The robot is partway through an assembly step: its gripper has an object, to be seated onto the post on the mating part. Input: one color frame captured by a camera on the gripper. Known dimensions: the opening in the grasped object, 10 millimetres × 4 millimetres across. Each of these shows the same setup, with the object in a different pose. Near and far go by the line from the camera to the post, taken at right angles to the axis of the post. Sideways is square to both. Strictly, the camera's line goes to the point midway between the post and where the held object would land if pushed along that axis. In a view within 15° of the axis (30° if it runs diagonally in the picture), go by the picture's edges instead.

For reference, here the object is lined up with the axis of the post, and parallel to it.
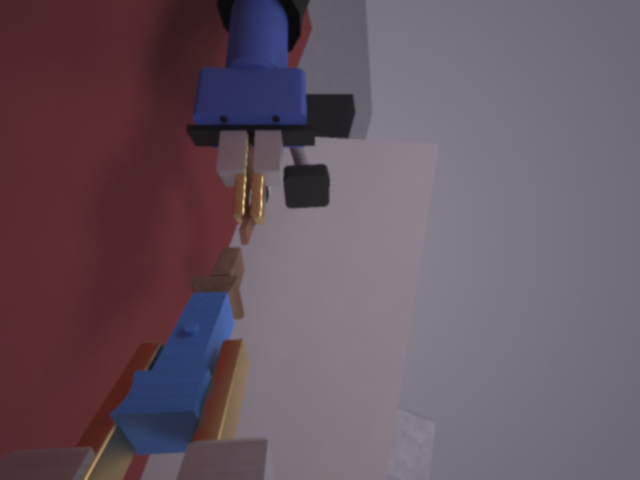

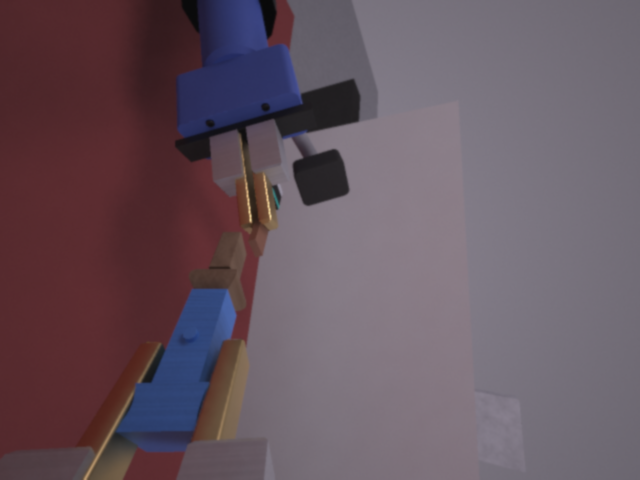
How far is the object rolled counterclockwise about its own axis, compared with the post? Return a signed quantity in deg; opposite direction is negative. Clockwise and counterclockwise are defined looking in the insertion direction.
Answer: -14
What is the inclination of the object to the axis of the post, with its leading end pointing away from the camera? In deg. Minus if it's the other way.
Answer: -11
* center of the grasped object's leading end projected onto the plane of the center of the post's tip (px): [235, 241]
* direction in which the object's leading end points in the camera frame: [-0.02, -0.66, 0.76]
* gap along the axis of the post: 1.6 mm
